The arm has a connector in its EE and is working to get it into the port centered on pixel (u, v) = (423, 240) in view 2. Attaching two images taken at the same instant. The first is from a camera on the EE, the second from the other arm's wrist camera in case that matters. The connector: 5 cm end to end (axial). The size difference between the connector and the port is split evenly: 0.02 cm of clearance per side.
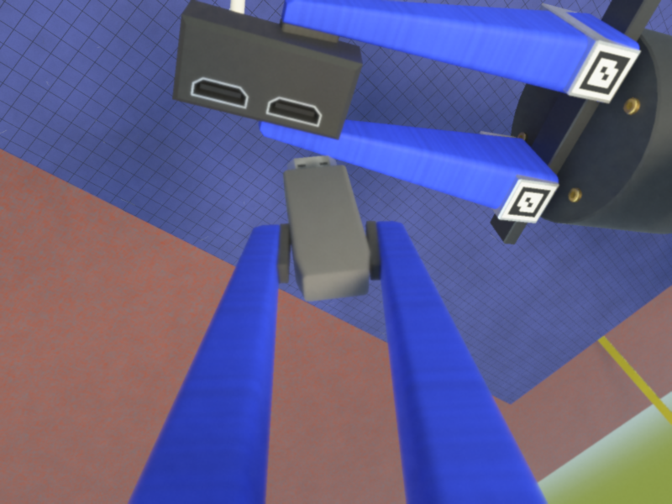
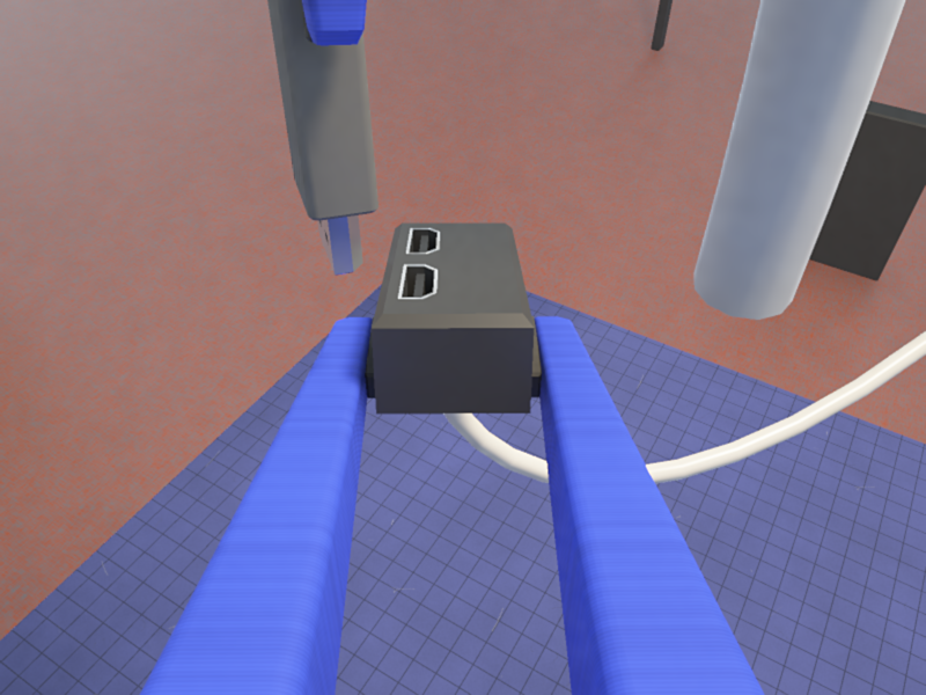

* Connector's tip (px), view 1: (311, 163)
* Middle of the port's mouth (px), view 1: (220, 92)
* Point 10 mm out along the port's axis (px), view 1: (215, 107)
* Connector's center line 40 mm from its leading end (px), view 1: (330, 256)
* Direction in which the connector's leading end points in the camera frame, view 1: [-0.14, -0.66, 0.74]
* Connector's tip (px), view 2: (341, 252)
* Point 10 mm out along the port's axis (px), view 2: (422, 187)
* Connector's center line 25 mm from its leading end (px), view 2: (321, 79)
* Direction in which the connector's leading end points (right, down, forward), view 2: [0.02, 0.84, 0.55]
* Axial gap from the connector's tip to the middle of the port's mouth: 7.5 mm
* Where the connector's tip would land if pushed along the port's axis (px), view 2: (345, 299)
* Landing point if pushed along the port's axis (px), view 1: (311, 150)
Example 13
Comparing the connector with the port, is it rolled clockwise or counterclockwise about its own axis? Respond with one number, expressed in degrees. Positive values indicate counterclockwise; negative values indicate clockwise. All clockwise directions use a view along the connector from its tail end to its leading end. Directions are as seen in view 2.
17
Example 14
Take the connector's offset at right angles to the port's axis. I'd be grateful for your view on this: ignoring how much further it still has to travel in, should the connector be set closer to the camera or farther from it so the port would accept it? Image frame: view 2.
farther
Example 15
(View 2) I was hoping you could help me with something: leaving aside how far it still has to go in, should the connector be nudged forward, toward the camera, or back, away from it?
back
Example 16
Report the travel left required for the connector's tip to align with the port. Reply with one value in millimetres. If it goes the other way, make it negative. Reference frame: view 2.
-13.6
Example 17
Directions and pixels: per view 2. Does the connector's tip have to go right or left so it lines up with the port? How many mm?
Right, 13.6 mm
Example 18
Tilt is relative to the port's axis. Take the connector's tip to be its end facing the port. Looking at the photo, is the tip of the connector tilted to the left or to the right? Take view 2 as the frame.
To the right.
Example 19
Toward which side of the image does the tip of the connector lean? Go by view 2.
Right
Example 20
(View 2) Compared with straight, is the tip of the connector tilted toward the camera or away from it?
The tip is tilted 7° away from the camera.
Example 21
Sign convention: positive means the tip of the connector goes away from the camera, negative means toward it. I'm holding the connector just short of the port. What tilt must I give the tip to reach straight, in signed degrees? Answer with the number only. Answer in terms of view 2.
-7
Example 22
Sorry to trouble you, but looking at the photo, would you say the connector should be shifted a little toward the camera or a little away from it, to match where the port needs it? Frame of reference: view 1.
toward
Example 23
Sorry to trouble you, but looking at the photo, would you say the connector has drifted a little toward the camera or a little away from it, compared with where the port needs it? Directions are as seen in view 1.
away
